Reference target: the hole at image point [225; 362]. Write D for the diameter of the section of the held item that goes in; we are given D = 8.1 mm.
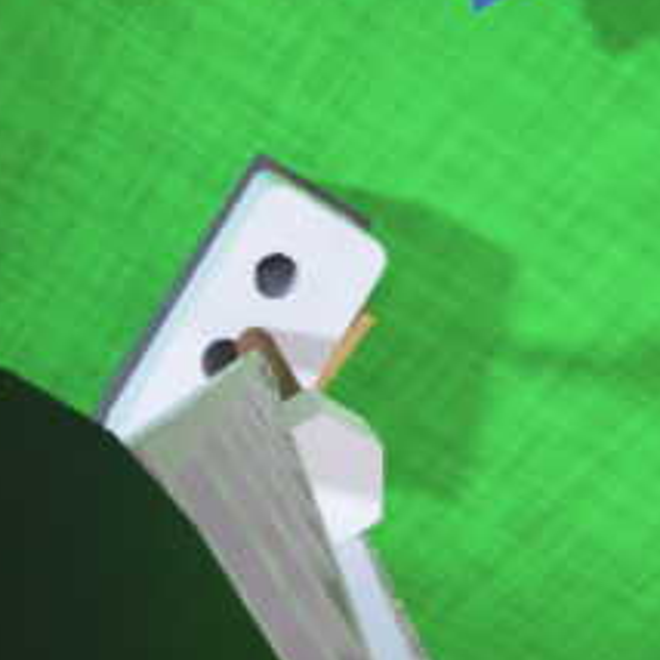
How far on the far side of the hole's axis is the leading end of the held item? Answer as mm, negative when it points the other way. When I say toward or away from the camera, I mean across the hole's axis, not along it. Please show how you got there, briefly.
Tip at (255, 345), hole at (225, 362)
Gap along the axis ≈ 1.5 mm
Pushed straight in, it lands at (254, 343)
Its miss has a component of 15.3 px nearer to the camera
Scale that way ≈ 4.7 px/mm
Offset = 15.3 / 4.7 = 3.3 mm
=> -3.3

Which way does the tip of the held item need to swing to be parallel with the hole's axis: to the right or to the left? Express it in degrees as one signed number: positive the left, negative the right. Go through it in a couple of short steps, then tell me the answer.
Tip at (255, 345)
50 mm back along its center line: (301, 441)
If it were straight, that would be at (275, 459)
The difference has a component of 28.6 px to the right
At about 6.84 px/mm, that's 28.6 / 6.84 = 4.2 mm
Its back end leans asin(4.2 / 50) = 5° that way, so its tip points to the left
=> -5

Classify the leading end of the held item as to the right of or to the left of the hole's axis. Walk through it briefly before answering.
Tip at (255, 345), hole at (225, 362)
Gap along the axis ≈ 1.5 mm
Pushed straight in, it lands at (254, 343)
Its miss has a component of 31.4 px to the right
Scale that way ≈ 4.68 px/mm
Offset = 31.4 / 4.68 = 6.7 mm
=> right
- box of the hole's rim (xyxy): [201, 339, 248, 386]
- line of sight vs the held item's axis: 17°
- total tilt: 5°
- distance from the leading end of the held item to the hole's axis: 7.5 mm
